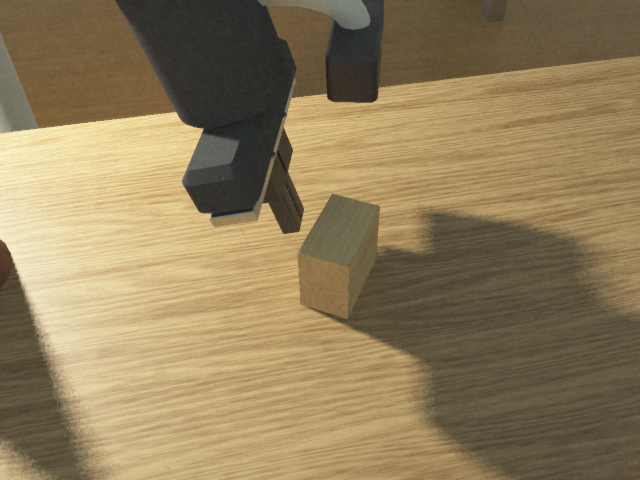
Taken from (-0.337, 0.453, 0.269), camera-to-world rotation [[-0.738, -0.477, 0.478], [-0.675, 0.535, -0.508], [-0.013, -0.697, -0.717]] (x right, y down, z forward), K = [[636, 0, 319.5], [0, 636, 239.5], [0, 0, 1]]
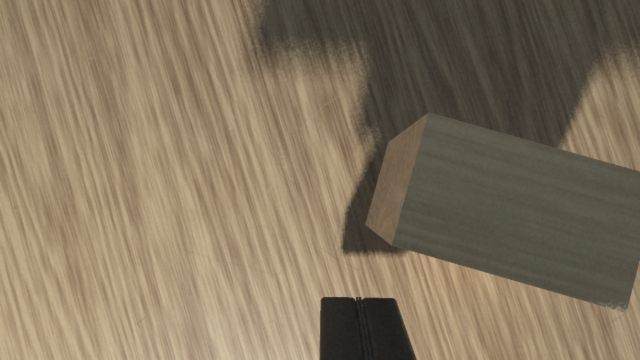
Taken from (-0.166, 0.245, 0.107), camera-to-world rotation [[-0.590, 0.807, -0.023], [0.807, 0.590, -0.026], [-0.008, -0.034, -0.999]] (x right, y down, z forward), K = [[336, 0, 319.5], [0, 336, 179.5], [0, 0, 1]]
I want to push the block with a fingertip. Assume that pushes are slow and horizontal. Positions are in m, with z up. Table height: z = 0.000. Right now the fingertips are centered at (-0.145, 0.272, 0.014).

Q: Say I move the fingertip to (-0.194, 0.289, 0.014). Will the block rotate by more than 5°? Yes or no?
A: Yes

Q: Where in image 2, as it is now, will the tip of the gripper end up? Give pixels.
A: (513, 207)

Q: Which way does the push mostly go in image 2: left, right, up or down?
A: right

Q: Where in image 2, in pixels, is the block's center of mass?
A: (477, 206)
